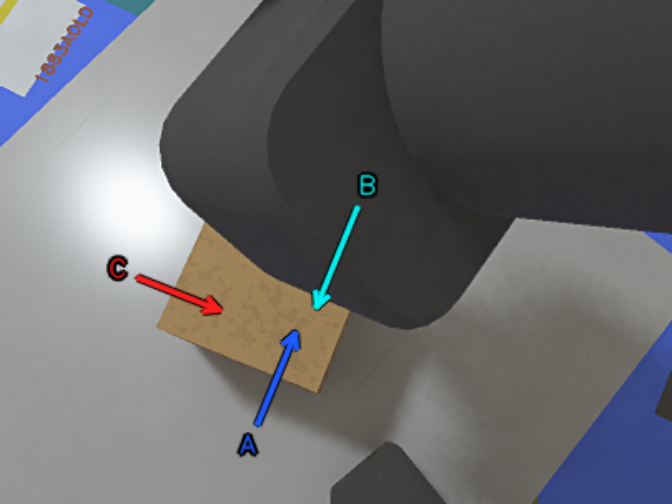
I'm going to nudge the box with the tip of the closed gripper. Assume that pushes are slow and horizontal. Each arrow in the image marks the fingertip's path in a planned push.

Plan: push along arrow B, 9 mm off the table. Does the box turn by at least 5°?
Yes.
